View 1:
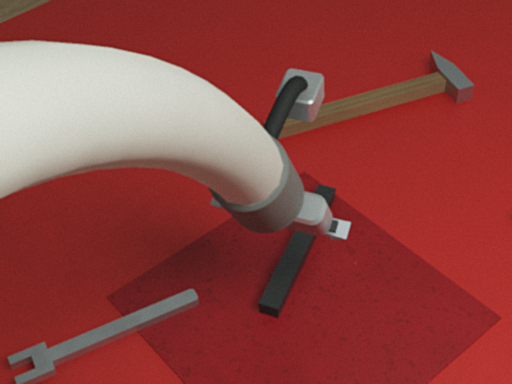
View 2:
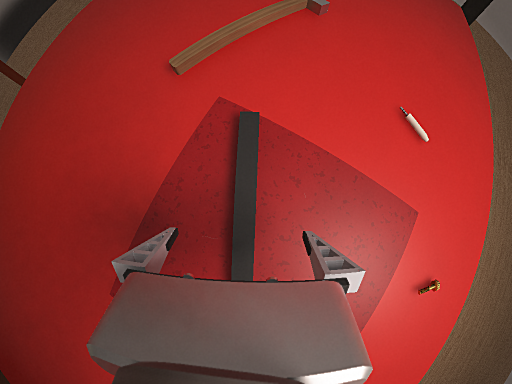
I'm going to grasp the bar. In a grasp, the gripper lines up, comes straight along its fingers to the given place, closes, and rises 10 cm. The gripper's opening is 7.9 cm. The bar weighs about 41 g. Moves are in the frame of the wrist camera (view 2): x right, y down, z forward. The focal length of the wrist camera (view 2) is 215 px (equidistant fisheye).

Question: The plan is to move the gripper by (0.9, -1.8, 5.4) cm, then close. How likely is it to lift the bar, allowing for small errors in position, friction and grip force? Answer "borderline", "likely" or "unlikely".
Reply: unlikely

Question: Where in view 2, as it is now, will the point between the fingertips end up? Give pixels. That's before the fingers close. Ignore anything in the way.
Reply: (254, 201)
